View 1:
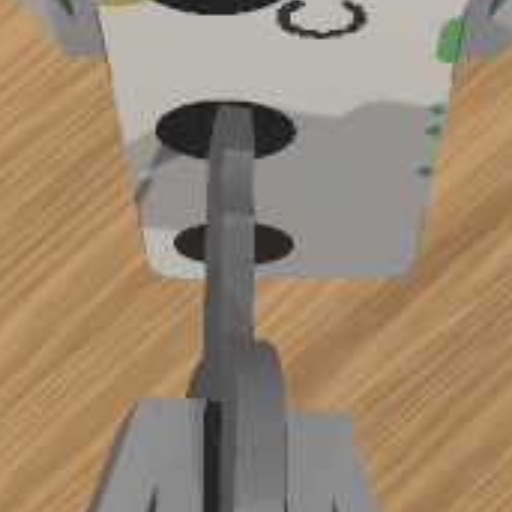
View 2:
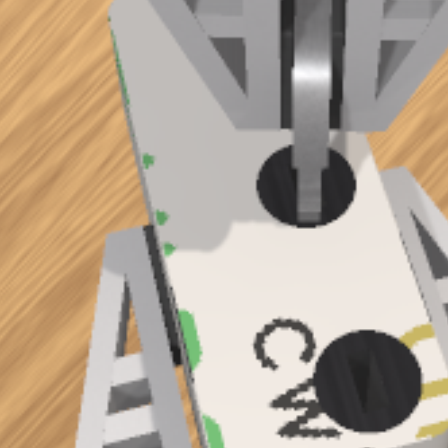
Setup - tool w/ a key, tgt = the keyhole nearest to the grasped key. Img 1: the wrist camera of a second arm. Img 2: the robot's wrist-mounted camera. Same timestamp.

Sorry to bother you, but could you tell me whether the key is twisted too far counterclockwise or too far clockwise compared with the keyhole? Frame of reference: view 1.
Clockwise
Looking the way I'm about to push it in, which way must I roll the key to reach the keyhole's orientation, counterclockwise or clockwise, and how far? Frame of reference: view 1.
Counterclockwise, 16°.
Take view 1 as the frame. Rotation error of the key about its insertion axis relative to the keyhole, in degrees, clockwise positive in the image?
+16
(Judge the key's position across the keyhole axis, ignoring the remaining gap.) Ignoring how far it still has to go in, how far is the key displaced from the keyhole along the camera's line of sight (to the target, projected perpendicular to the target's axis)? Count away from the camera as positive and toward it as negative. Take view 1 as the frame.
-4.5 mm
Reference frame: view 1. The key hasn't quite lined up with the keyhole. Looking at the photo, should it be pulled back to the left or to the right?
It should be pulled back to the left.
